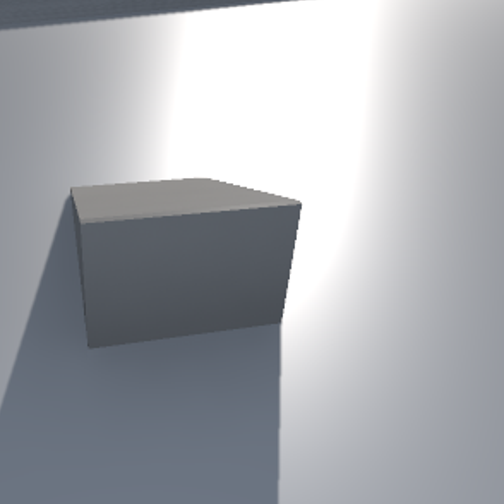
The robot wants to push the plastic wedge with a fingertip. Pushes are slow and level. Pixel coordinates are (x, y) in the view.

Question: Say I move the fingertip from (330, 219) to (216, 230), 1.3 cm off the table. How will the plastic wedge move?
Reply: It slides along with almost no turn.
